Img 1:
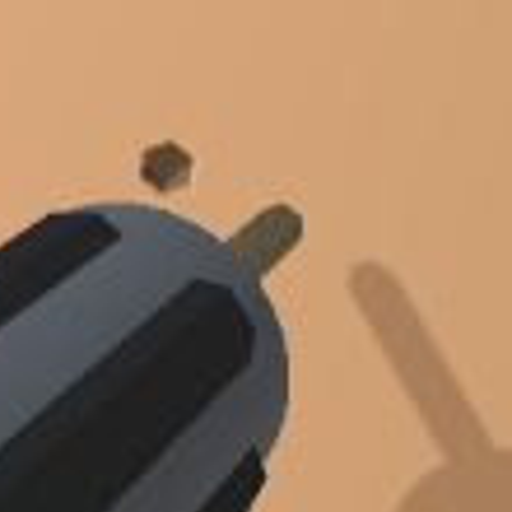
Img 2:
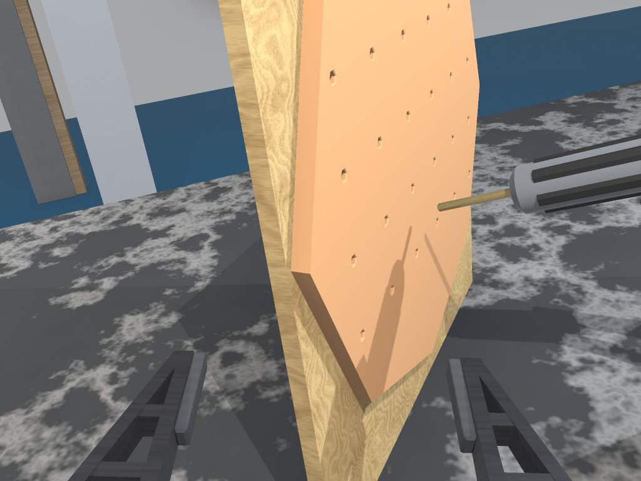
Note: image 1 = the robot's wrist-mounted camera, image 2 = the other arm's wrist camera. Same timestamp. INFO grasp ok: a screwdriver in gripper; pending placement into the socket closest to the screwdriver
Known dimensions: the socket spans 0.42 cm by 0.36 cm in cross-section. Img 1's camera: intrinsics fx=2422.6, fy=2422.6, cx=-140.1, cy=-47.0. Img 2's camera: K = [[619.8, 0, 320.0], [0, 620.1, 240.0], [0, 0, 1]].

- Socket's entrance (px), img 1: [168, 169]
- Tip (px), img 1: [281, 225]
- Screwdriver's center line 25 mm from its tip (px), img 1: [181, 315]
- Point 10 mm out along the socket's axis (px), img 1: [167, 205]
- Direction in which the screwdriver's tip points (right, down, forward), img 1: [0.41, -0.13, 0.90]
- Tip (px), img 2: [438, 207]
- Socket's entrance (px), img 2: [412, 188]
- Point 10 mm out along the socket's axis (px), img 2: [435, 189]
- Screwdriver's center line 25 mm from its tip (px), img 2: [495, 195]
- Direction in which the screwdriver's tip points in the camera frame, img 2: [-0.82, 0.17, 0.55]
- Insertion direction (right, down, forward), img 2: [-0.89, -0.10, 0.44]
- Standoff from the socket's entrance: 11 mm
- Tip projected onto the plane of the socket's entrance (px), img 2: [414, 205]
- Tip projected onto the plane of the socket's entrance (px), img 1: [276, 184]
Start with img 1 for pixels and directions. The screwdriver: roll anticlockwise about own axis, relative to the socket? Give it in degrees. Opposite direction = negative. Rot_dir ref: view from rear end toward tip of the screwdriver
+7
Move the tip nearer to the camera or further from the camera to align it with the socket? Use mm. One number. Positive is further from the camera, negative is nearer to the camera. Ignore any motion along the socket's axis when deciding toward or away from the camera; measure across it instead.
-2
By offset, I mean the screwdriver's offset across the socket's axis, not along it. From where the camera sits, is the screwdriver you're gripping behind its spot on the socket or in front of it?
Behind
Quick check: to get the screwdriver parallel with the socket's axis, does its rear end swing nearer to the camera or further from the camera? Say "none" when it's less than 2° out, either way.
Further
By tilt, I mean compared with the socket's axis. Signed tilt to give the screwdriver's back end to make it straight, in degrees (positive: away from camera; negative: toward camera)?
+4°
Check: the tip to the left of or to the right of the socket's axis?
Right
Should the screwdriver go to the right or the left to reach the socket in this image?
The left
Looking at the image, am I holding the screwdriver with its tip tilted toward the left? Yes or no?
No
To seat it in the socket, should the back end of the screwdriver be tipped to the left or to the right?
right
